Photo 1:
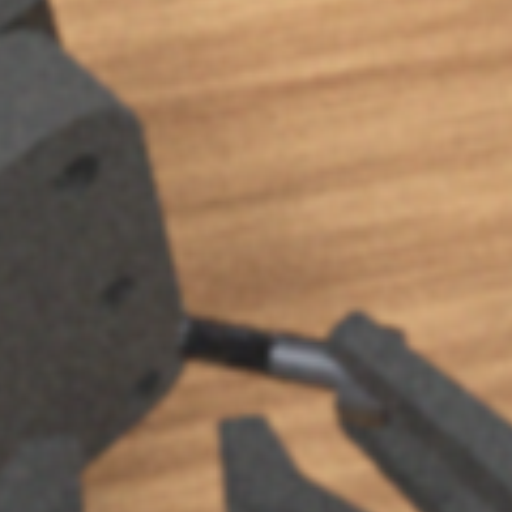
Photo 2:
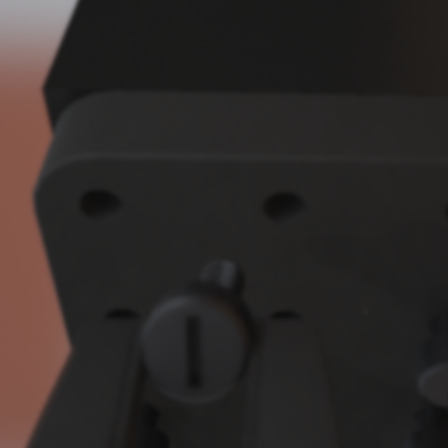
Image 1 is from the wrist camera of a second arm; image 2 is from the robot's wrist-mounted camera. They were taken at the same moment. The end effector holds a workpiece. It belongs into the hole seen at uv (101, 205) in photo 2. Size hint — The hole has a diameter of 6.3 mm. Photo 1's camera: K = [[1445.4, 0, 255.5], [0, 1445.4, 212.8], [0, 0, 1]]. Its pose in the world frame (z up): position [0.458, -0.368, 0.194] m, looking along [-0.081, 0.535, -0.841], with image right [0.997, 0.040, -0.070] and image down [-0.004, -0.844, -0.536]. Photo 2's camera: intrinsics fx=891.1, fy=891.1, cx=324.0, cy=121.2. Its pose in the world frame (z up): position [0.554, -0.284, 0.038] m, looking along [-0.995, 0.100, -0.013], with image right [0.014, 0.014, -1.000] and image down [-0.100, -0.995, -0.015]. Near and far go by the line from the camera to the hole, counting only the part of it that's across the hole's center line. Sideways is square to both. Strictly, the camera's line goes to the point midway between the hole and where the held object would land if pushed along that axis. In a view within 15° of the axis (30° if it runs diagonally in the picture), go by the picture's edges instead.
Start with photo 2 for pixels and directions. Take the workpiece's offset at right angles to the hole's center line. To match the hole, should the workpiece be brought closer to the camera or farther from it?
Farther

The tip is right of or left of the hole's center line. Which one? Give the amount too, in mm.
Right, 17.9 mm

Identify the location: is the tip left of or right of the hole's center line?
Right

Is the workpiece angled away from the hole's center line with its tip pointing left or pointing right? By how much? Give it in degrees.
Right, 8.0°

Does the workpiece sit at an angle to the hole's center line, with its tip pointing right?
Yes

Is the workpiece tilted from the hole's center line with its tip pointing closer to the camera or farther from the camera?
Farther
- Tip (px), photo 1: [185, 337]
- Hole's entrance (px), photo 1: [77, 177]
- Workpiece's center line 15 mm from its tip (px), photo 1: [314, 362]
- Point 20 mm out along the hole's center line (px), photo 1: [201, 293]
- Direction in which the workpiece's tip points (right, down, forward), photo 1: [-0.96, -0.17, 0.21]
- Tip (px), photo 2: [223, 280]
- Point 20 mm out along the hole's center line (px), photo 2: [70, 319]
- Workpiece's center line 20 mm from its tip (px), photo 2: [200, 336]
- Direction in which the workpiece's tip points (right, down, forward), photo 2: [0.01, -0.12, 0.99]
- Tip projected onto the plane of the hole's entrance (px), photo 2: [231, 204]
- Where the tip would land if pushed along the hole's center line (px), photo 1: [108, 262]

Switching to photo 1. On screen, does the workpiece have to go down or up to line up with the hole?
Up

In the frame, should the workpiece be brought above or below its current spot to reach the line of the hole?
Above
